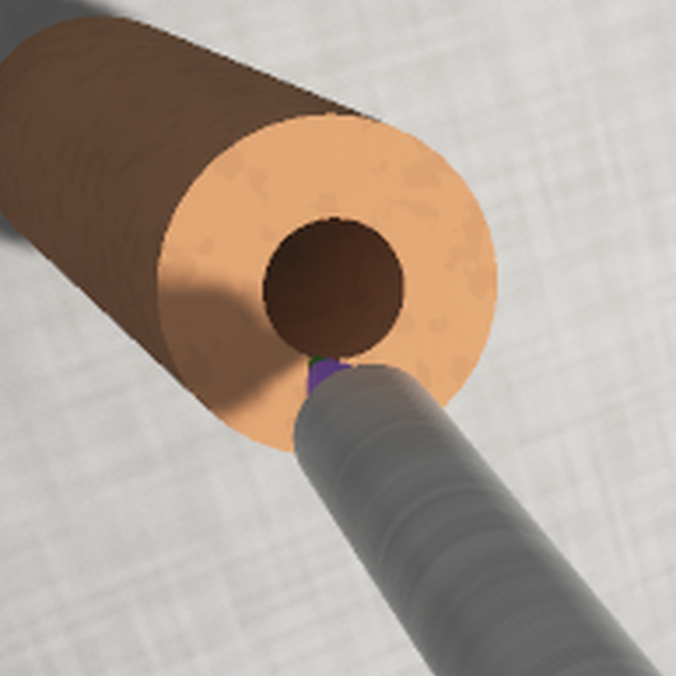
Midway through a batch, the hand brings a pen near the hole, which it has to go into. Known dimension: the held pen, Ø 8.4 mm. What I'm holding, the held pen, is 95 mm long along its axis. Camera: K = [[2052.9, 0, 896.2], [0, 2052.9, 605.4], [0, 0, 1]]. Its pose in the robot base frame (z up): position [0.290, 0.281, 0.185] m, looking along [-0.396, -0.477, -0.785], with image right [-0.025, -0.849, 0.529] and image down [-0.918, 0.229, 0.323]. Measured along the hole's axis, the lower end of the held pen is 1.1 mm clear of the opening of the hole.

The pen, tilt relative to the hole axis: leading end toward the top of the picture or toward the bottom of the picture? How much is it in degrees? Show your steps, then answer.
Leading end at [315, 362]
30 mm back along its center line: [466, 568]
If it were straight, that would be at [498, 499]
The difference has a component of 64.1 px toward the bottom of the picture
At about 18.66 px/mm, that's 64.1 / 18.66 = 3.4 mm
Its back end leans asin(3.4 / 30) = 7° that way, so its leading end points toward the top of the picture
=> Up, 7 deg
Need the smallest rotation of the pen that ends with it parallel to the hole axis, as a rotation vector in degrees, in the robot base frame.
[4, 6, 0]
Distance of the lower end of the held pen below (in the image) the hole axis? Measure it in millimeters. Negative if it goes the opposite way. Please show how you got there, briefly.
Leading end at [315, 362], hole at [334, 289]
Gap along the axis ≈ 1.1 mm
Pushed straight in, it lands at [310, 358]
Its miss has a component of 64.4 px toward the bottom of the picture
Scale that way ≈ 15.84 px/mm
Offset = 64.4 / 15.84 = 4.1 mm
=> +4.1
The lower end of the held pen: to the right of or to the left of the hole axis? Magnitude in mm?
Left, 2.0 mm
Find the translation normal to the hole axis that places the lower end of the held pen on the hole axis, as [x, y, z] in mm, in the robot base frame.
[4.0, -2.1, 0.0]
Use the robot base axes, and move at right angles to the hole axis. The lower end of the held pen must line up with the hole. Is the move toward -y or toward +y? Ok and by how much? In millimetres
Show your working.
Move to the right ≈ 2.0 mm, along [-0.03, -1.00, 0.00]
Move toward the bottom of the picture ≈ -4.1 mm, along [-1.00, 0.03, 0.00]
y: 2.0 × -1.0 + -4.1 × 0.03 = -2.1 mm
=> -y, 2.1 mm
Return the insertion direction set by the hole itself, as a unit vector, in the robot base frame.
[0.00, 0.00, -1.00]
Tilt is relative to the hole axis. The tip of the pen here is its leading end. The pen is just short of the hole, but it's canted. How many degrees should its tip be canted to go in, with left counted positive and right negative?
+4°
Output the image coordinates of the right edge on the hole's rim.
[404, 280]
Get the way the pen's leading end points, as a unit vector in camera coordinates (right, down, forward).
[-0.47, -0.44, 0.77]
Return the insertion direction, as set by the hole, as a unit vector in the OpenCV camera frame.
[-0.53, -0.32, 0.78]
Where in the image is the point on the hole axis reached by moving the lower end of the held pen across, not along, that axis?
[340, 293]
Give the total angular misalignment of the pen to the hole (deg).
8 deg
